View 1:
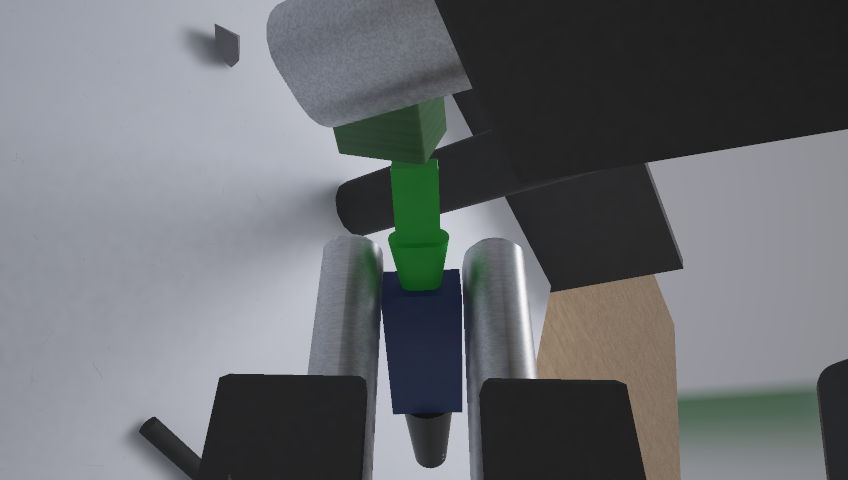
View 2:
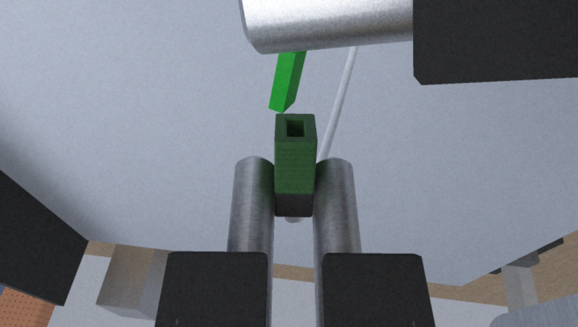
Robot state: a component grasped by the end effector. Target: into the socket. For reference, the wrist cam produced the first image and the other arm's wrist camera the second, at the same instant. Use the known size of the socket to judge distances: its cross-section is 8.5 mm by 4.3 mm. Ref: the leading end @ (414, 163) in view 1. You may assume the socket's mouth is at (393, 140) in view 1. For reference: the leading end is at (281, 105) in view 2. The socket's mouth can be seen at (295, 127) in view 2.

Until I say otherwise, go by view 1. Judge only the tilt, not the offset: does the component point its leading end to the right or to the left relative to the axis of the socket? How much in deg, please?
Right, 5°
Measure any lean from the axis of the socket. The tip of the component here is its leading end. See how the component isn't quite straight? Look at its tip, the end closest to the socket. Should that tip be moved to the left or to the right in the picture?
Left
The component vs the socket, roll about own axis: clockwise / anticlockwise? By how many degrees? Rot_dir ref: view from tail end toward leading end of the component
Clockwise, 22°
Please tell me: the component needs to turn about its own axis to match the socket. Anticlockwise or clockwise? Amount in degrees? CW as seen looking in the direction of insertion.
Anticlockwise, 22°
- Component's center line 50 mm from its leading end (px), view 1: (426, 379)
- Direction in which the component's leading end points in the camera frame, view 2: [-0.20, 0.80, 0.56]
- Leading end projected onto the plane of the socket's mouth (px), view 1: (409, 129)
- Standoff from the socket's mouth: 6 mm
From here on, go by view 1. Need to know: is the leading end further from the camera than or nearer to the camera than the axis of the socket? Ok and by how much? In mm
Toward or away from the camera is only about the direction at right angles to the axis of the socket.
Further, 2 mm
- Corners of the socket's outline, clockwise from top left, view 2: (286, 118), (303, 119), (304, 136), (286, 135)
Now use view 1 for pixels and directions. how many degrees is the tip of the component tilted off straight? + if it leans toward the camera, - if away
-9°
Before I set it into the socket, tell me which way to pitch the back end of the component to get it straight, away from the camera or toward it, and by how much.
Away from the camera by 9°
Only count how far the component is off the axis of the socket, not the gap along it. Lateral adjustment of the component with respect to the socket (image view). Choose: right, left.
Left
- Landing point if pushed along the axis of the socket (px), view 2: (281, 129)
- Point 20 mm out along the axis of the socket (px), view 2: (298, 46)
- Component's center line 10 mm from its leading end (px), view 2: (290, 64)
